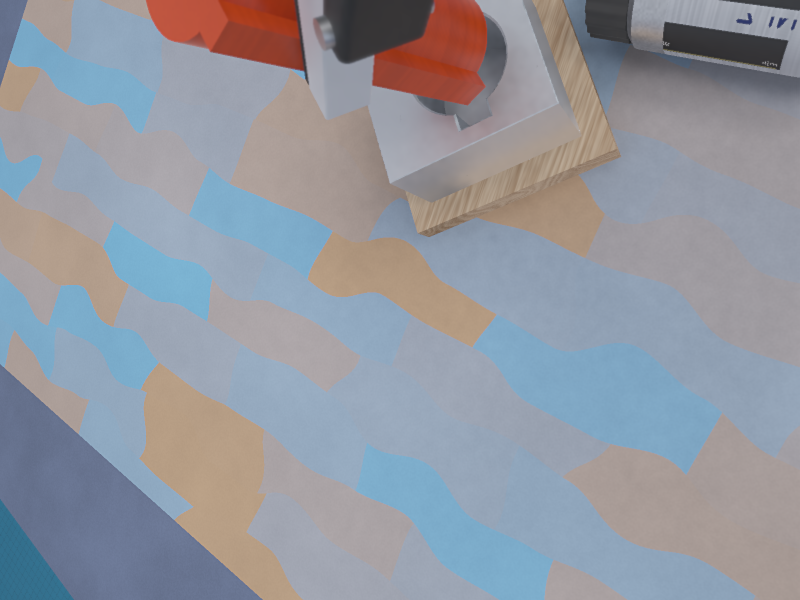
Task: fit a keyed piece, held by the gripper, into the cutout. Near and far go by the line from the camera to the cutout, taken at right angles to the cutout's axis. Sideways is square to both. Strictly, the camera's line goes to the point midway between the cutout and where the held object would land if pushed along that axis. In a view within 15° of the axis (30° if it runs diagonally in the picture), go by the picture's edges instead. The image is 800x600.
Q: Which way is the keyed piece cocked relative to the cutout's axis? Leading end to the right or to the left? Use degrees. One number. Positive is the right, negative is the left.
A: 17

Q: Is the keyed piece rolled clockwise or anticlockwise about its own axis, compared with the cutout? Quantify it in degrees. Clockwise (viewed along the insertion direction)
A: anticlockwise, 12 deg

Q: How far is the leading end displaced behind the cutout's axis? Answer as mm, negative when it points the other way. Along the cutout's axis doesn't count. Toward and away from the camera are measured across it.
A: 0.0

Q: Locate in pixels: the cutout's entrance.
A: [455, 62]

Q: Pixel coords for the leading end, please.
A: [444, 45]

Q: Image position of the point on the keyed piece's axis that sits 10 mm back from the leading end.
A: [422, 38]

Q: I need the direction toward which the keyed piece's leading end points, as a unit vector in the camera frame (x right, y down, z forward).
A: [0.65, -0.12, 0.75]

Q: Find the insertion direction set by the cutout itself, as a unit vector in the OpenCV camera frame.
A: [0.46, 0.05, 0.89]

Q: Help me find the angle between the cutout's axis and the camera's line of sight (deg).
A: 32 deg

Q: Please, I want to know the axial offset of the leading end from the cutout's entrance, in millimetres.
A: 10.1 mm

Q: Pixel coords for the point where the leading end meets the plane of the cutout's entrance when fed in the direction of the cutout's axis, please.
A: [458, 59]

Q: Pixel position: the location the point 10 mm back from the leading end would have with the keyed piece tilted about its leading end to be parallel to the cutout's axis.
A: [430, 29]

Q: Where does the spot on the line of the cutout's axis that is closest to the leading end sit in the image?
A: [442, 48]
